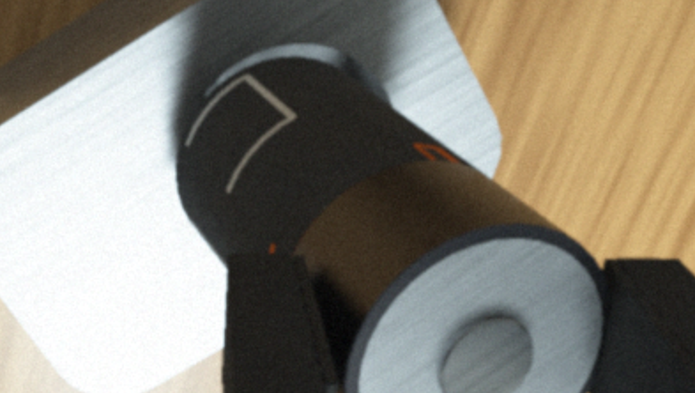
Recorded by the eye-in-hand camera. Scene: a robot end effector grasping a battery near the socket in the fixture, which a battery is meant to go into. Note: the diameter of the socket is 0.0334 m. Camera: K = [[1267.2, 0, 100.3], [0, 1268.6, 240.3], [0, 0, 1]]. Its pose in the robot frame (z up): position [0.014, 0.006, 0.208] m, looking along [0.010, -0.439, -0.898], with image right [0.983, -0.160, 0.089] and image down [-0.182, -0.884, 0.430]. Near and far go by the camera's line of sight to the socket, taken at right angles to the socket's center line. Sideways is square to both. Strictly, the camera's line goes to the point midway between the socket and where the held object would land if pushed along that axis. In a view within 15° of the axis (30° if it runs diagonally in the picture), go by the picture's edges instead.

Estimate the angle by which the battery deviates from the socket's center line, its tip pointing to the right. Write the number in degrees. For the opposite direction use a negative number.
-8
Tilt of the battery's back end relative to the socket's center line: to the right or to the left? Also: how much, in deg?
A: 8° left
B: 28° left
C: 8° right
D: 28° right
C
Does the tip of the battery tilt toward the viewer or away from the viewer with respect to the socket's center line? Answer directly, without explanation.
toward
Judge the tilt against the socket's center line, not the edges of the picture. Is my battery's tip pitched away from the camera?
No.
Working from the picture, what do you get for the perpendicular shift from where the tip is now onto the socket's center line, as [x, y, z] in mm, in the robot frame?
[2.9, 0.1, 0.0]
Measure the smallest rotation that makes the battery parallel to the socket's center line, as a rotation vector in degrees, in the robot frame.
[-2, -9, 0]
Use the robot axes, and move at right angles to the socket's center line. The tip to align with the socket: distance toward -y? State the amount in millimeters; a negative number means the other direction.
-0.1
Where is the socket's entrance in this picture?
[291, 148]
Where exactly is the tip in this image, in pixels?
[276, 159]
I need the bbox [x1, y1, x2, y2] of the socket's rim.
[185, 44, 397, 245]
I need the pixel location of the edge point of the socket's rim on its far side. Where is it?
[339, 229]
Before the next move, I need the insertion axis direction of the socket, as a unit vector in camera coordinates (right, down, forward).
[-0.09, -0.43, 0.90]
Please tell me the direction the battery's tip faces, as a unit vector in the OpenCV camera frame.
[-0.25, -0.42, 0.87]
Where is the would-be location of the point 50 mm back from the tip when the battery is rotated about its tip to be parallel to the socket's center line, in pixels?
[367, 318]
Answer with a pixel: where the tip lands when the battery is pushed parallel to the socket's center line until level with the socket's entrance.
[273, 153]
